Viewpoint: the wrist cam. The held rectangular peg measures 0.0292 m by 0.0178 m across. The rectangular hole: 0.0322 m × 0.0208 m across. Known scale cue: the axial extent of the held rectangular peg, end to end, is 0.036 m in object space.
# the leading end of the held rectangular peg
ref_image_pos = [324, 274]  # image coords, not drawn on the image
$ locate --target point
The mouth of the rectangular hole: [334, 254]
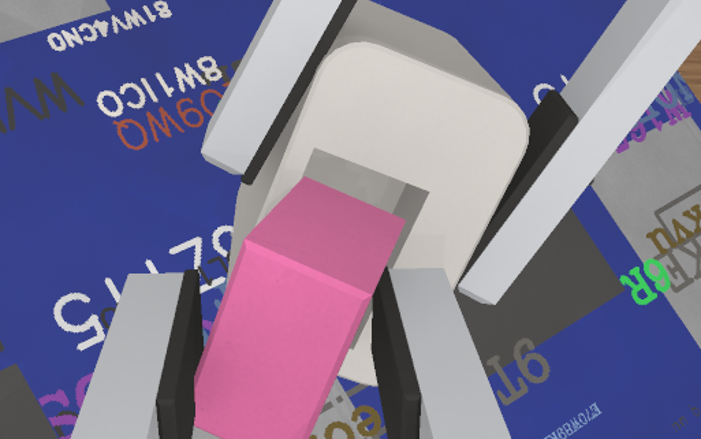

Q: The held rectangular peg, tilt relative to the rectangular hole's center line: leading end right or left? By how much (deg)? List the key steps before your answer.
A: Leading end at [324, 274]
30 mm back along its center line: [279, 345]
If it were straight, that would be at [333, 363]
The difference has a component of 51.1 px left
At about 7.19 px/mm, that's 51.1 / 7.19 = 7.1 mm
Its rear end leans asin(7.1 / 30) = 14° that way, so its leading end points right
=> 14° right
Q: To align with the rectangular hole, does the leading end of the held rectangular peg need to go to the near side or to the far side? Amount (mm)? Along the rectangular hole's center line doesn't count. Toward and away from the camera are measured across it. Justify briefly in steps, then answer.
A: Leading end at [324, 274], rectangular hole at [334, 254]
Gap along the axis ≈ 4.5 mm
Pushed straight in, it lands at [322, 263]
Its miss has a component of 7.8 px to the far side
Scale that way ≈ 5.34 px/mm
Offset = 7.8 / 5.34 = 1.5 mm
=> 1.5 mm to the near side
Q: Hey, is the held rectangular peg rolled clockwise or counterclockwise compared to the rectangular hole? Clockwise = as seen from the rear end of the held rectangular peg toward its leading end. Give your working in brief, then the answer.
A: Across its leading end, its midline runs from [280, 254] to [368, 293]
Matched to the rectangular hole, that would run from [280, 253] to [367, 295]
So it's rolled about 2° counterclockwise
=> counterclockwise
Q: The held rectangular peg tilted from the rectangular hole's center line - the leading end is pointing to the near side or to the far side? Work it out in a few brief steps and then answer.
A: Leading end at [324, 274]
30 mm back along its center line: [279, 345]
If it were straight, that would be at [333, 363]
The difference has a component of 20.7 px to the near side
At about 6.29 px/mm, that's 20.7 / 6.29 = 3.3 mm
Its rear end leans asin(3.3 / 30) = 6° that way, so its leading end points to the far side
=> far side
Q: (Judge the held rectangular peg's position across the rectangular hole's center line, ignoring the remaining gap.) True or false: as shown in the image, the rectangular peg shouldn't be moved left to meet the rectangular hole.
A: True
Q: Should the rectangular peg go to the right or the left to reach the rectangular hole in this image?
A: The right
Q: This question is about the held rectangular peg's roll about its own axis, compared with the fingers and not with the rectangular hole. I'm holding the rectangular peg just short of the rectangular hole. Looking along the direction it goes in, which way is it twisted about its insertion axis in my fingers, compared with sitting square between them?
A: Clockwise
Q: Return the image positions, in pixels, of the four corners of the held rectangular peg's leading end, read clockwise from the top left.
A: [308, 181], [400, 221], [338, 361], [254, 323]
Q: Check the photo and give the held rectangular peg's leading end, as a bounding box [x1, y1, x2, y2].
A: [254, 181, 400, 361]
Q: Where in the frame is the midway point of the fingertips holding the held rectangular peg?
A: [287, 310]
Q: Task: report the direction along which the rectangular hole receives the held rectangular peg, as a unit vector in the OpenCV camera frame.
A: [-0.01, -0.45, 0.89]
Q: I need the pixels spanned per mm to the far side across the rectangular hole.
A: 5.4
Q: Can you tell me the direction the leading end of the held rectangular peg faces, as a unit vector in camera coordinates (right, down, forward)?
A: [0.24, -0.36, 0.90]
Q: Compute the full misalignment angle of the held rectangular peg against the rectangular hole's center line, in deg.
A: 15
